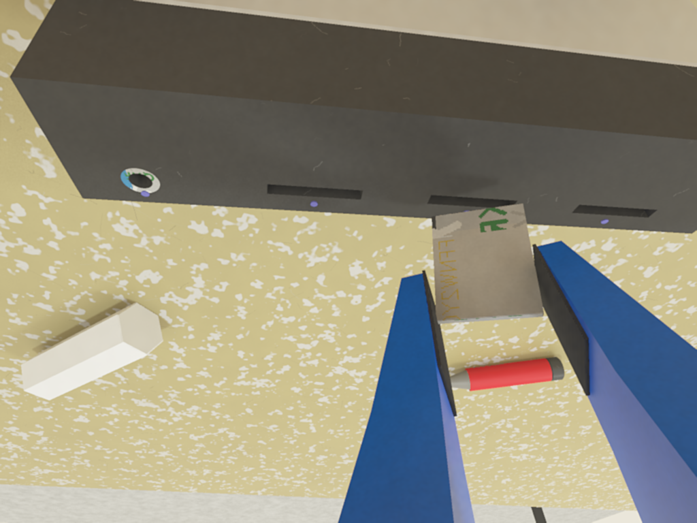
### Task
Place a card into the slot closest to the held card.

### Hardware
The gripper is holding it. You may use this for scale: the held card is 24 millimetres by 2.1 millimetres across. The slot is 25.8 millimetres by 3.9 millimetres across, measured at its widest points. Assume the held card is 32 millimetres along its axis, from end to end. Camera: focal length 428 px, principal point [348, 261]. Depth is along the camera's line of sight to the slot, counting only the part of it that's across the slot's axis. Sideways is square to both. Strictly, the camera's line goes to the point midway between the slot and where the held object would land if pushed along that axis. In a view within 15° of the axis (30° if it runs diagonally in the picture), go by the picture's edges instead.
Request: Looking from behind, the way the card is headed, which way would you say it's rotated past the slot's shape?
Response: Counterclockwise.

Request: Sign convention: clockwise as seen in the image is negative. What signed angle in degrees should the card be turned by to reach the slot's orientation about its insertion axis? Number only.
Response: -26

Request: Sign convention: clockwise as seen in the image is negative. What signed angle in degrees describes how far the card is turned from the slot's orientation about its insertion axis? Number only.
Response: 26

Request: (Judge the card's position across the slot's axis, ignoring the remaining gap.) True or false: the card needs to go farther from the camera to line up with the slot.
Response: True

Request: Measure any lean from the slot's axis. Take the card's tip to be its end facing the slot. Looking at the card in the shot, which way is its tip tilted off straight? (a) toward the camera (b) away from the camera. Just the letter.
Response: b

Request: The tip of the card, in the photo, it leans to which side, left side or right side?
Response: right

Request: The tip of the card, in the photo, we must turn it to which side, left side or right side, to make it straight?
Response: left
